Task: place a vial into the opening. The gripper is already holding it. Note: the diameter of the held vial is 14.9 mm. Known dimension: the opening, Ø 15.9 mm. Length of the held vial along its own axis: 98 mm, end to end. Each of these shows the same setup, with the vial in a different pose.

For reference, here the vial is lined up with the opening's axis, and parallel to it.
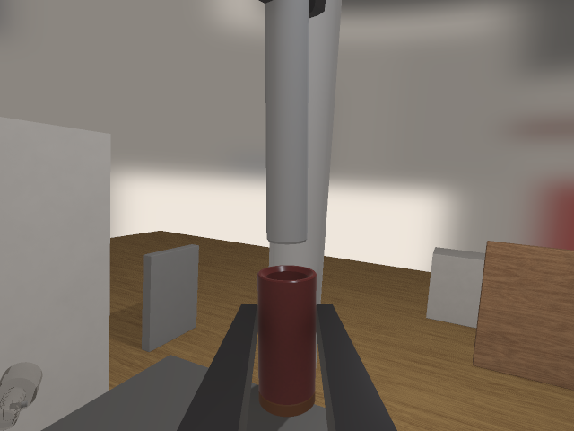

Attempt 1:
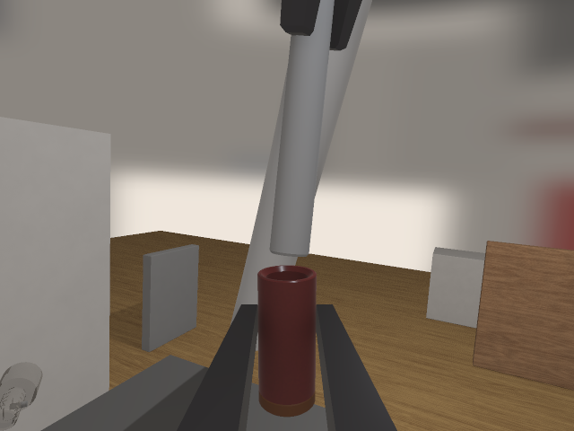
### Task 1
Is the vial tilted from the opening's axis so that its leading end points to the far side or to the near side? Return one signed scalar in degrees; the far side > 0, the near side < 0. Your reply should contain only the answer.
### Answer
-7

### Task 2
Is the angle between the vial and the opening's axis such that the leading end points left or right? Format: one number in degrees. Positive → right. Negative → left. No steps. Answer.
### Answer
-6

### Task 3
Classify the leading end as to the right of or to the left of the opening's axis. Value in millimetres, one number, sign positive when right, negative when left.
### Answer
1

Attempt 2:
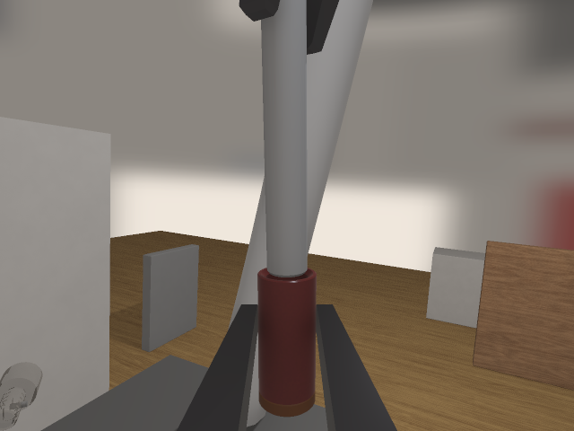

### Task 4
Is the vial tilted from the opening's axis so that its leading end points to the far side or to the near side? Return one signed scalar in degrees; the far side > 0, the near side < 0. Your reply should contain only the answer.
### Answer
3

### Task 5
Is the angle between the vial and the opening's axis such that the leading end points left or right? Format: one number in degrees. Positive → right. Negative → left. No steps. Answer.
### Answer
1

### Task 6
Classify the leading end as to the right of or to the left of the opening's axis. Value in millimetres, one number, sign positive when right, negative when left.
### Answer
0

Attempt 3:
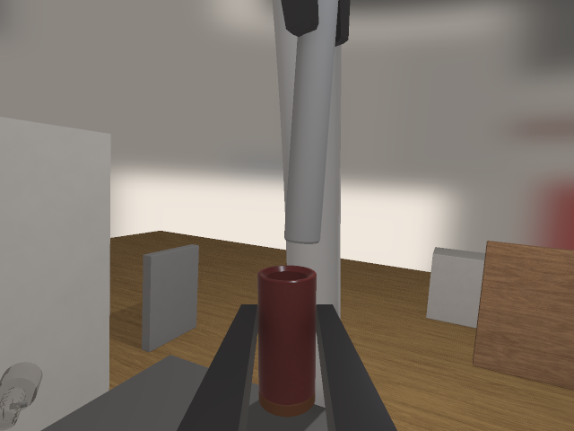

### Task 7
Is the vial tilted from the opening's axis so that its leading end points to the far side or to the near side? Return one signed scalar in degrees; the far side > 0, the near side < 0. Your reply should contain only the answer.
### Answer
-2

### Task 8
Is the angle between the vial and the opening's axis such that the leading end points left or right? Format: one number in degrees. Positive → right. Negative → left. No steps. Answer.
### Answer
-4

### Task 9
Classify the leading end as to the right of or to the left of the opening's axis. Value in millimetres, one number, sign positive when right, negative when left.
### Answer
6

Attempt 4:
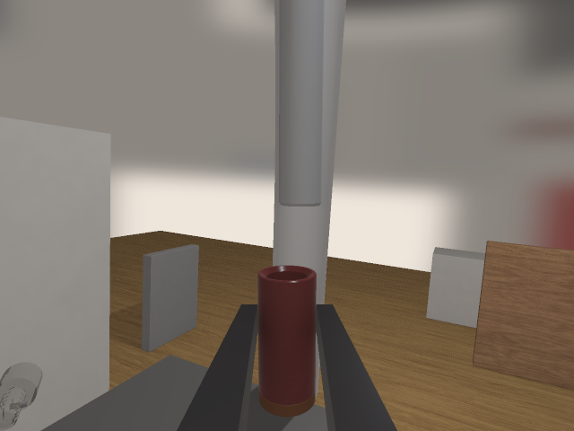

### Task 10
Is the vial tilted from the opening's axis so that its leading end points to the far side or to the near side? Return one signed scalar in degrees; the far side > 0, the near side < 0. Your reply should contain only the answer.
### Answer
-1

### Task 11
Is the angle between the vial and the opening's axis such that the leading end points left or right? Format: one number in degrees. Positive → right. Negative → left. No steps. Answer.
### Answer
0

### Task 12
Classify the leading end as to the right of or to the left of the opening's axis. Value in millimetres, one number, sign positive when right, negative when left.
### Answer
5

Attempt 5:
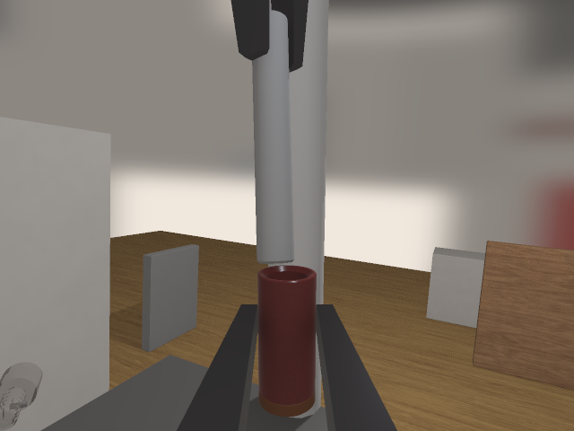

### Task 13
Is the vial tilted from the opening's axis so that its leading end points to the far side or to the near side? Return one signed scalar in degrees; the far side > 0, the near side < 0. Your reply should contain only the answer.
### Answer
-9

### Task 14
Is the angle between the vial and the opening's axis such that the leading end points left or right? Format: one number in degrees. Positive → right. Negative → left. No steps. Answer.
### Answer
1

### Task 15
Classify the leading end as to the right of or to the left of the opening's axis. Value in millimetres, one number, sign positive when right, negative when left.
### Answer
-4

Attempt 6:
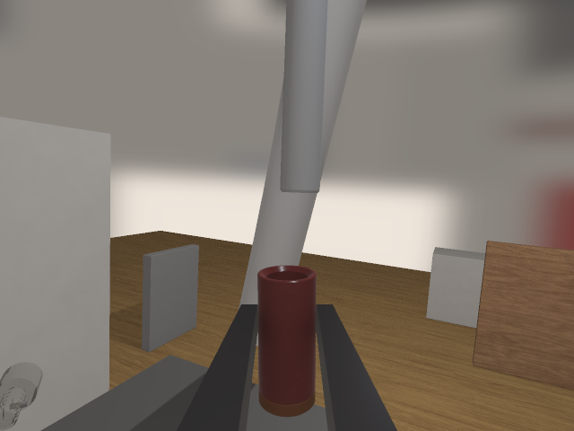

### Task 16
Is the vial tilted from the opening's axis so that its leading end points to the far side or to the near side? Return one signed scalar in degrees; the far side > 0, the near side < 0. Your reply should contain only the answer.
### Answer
-2

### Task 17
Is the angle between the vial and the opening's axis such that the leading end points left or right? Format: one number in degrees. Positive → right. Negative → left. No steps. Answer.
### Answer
-2

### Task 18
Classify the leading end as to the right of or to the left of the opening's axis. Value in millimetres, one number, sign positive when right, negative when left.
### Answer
5

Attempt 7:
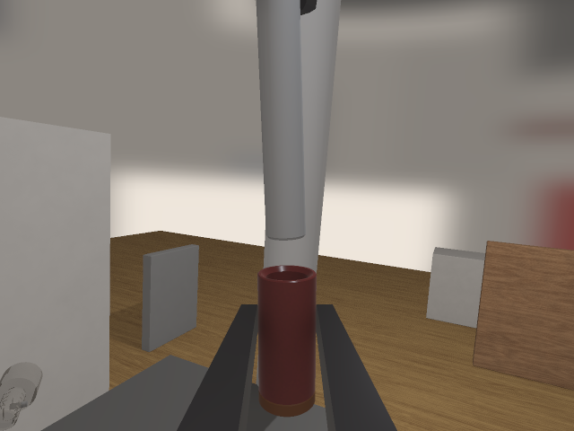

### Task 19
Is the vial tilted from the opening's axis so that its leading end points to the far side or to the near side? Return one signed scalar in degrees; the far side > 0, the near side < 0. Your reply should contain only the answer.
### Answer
2

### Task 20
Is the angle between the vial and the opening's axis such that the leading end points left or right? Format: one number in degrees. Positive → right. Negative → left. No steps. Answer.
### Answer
2

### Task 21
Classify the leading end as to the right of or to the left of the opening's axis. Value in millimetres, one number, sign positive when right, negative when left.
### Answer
0
